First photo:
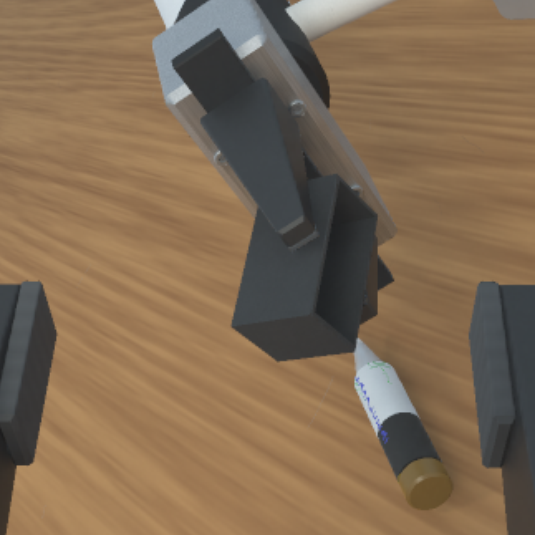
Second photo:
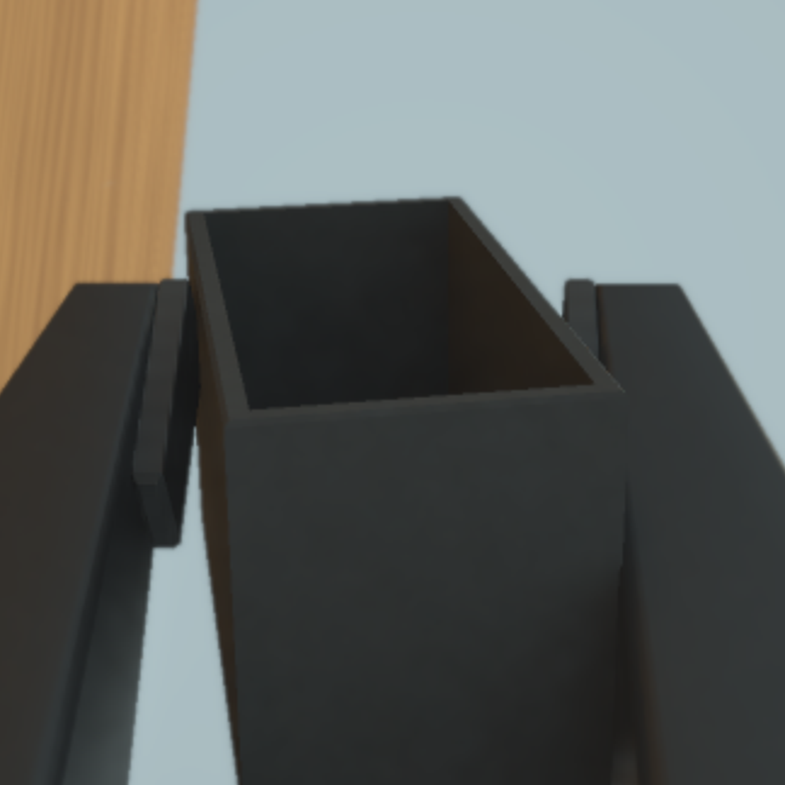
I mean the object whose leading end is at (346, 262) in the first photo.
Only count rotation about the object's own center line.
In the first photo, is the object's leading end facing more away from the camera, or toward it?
toward
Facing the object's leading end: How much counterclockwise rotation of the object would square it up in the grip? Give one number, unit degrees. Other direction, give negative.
-12
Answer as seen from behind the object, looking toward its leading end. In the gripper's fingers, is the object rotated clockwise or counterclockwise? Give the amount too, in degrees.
12° clockwise
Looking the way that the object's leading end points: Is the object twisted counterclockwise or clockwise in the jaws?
clockwise
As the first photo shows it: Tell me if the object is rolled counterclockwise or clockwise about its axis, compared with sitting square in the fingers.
counterclockwise
